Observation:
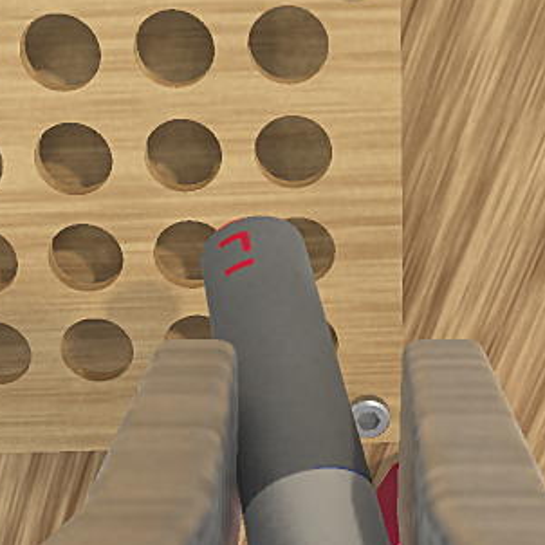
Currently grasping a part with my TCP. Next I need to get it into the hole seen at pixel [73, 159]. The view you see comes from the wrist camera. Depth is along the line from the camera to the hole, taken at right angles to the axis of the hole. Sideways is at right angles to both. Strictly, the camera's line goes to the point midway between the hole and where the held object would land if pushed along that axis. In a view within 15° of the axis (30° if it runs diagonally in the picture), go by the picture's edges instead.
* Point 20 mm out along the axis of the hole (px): (36, 218)
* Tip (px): (252, 252)
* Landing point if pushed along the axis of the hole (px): (271, 115)
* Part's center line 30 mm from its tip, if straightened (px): (227, 437)
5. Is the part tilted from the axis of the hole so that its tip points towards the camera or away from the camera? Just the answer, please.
Towards
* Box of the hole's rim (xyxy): [34, 122, 112, 195]
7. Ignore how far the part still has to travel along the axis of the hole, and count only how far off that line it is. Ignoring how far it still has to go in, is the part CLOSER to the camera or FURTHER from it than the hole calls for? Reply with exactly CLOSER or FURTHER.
CLOSER
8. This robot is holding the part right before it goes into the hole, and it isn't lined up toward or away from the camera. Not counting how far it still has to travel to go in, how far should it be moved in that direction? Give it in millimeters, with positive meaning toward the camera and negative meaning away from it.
-16.8 mm
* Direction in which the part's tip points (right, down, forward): [-0.21, -0.60, 0.77]
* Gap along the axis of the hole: 42.4 mm
